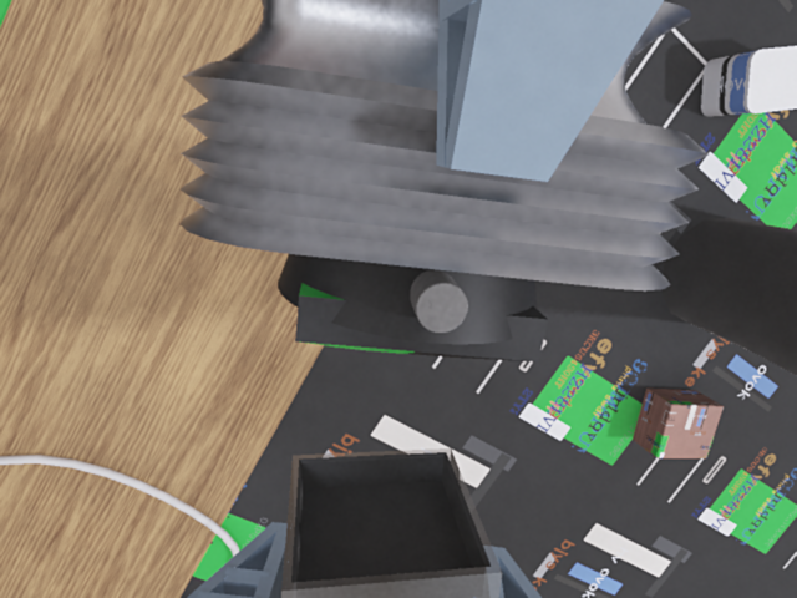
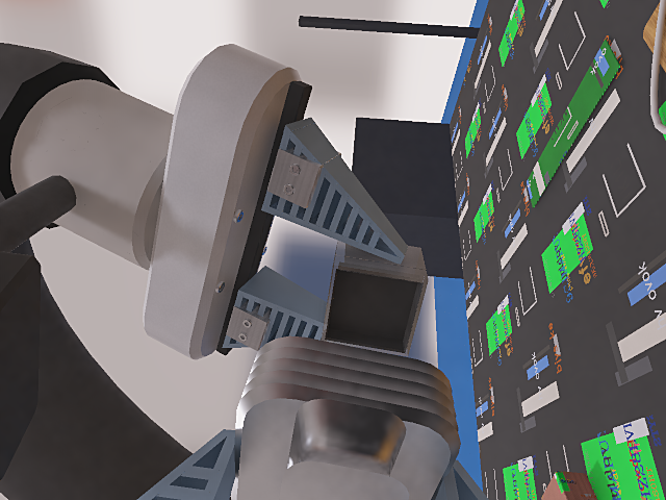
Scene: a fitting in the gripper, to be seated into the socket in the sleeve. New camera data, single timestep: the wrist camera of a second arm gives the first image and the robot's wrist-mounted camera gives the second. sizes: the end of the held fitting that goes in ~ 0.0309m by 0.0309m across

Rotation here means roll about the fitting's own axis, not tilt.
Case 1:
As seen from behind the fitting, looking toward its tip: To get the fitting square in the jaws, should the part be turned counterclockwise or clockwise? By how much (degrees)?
counterclockwise, 6 degrees
